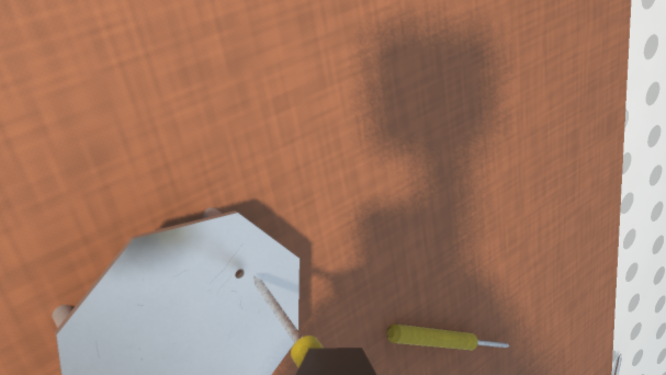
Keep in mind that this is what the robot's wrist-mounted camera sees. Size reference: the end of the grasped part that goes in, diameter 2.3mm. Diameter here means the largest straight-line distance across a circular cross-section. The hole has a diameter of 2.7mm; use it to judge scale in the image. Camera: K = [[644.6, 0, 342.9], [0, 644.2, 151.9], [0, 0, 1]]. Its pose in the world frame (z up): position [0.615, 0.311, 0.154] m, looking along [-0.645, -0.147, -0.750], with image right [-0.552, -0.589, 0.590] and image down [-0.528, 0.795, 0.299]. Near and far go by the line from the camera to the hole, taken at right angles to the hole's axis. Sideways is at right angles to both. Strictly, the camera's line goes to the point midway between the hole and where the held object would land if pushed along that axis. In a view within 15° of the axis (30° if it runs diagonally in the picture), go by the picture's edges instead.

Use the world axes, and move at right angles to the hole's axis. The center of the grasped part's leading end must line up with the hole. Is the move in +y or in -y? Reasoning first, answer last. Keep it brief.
Move down in the image ≈ 2.0 mm, along [0.14, 0.99, 0.00]
Move away from the camera ≈ -2.1 mm, along [-0.99, 0.14, 0.00]
y: 2.0 × 0.99 + -2.1 × 0.14 = 1.7 mm
Answer: +y

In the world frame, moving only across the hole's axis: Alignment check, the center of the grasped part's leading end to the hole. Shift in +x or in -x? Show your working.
Move down in the image ≈ 2.0 mm, along [0.14, 0.99, 0.00]
Move away from the camera ≈ -2.1 mm, along [-0.99, 0.14, 0.00]
x: 2.0 × 0.14 + -2.1 × -0.99 = 2.4 mm
Answer: +x

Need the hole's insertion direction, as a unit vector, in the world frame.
[0.00, 0.00, -1.00]

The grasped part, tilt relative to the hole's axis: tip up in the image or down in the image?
up

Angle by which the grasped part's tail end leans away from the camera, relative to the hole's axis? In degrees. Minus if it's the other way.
-1

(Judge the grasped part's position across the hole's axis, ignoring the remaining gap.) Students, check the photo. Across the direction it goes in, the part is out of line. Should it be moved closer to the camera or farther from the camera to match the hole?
Closer

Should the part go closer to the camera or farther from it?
Closer

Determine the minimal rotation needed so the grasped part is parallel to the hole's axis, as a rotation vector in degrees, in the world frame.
[8, -2, 0]
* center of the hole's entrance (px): x=239, y=273
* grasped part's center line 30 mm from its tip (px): x=303, y=346
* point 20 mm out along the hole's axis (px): x=278, y=310
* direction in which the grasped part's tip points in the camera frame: [-0.48, -0.38, 0.79]
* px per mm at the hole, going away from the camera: 2.9
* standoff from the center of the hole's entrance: 2.5 mm
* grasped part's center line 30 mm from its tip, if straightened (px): x=317, y=334
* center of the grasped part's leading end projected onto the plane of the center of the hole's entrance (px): x=249, y=272
